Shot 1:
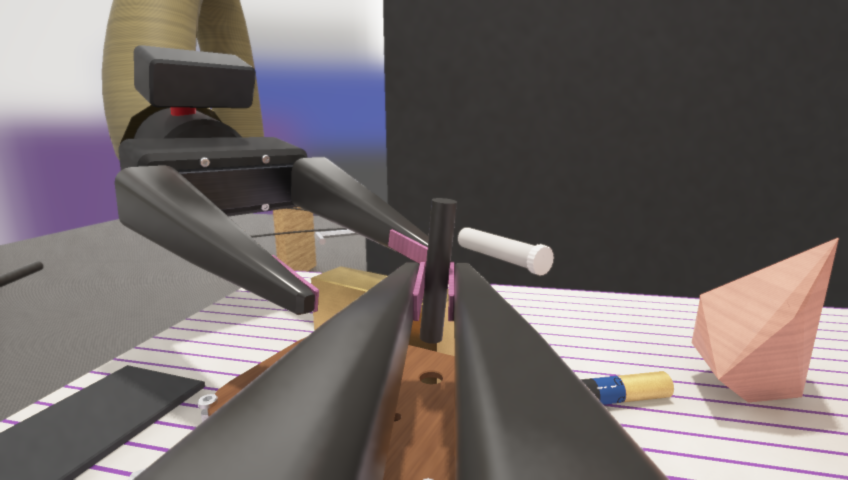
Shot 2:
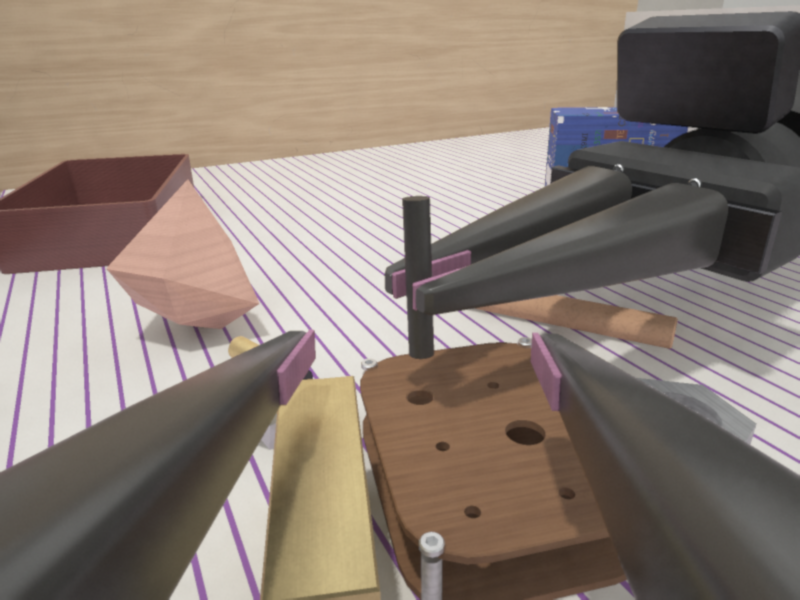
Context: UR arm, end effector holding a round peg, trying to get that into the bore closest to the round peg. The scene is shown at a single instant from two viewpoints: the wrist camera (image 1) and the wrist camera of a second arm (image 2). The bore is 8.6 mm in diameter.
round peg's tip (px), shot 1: x=430, y=337
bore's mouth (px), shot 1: x=431, y=377
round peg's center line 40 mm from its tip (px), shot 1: x=441, y=230
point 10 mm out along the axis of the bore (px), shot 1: x=431, y=352
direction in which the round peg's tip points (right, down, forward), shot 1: [-0.08, 0.96, 0.27]
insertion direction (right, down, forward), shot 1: [0.01, 0.97, 0.23]
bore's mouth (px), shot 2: x=419, y=396
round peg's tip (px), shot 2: x=421, y=353
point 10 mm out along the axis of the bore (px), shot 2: x=419, y=370
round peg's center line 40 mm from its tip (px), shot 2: x=417, y=231
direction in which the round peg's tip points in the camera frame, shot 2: [0.04, 0.94, 0.33]
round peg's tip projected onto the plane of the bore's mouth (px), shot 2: x=421, y=395
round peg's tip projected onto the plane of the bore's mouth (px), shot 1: x=431, y=378

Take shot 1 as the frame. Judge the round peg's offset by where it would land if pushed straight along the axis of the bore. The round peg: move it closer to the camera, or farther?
Farther

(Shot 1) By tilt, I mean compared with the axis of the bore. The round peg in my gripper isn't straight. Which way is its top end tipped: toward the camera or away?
Toward the camera.

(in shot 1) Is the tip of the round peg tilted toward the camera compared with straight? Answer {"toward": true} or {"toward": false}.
{"toward": false}
